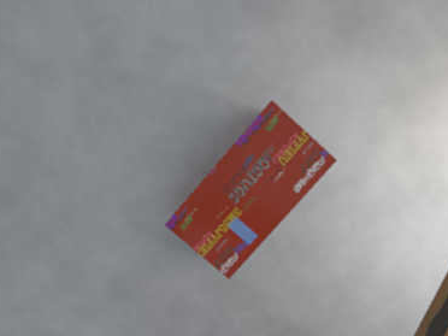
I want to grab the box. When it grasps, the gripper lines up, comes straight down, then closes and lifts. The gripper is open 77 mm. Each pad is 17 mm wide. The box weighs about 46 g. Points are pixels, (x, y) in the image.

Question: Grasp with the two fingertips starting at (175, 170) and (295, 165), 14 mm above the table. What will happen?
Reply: A finger hits the box on the way in.
